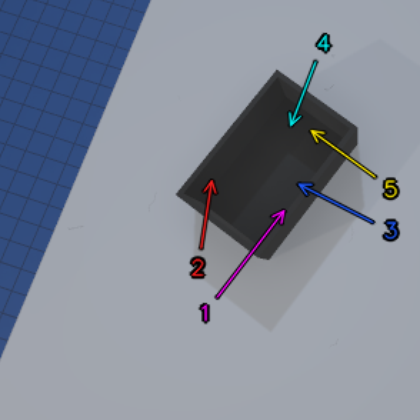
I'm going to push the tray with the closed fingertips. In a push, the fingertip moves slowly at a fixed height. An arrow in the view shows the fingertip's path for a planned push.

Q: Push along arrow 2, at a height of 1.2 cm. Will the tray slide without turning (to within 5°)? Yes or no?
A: No
